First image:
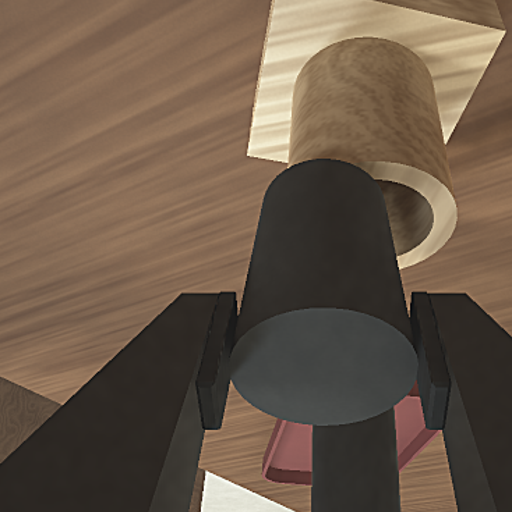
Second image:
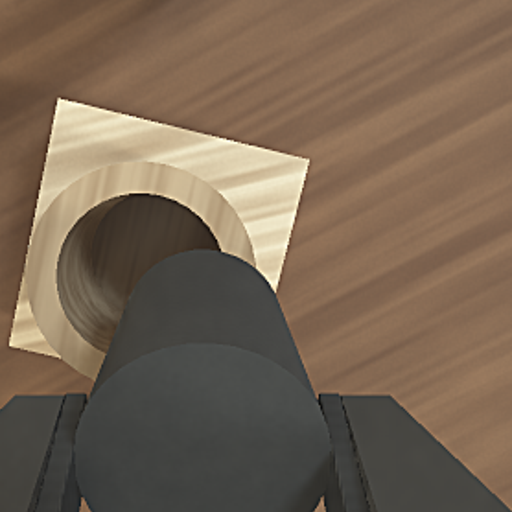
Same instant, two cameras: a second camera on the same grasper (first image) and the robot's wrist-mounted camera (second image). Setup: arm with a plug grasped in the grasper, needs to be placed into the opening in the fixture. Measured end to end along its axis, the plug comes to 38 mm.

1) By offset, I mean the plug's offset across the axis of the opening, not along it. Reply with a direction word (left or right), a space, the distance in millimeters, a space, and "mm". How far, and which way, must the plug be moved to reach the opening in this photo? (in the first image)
right 9.1 mm
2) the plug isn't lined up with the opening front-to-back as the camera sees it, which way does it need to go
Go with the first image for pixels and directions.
back, away from the camera
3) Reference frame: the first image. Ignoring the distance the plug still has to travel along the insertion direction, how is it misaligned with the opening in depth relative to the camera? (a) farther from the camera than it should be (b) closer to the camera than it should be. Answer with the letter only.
b
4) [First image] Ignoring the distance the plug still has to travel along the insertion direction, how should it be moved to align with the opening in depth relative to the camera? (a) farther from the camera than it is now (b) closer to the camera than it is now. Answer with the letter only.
a
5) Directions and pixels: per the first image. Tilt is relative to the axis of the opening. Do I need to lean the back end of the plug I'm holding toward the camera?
No.
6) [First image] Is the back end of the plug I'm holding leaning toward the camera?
Yes.
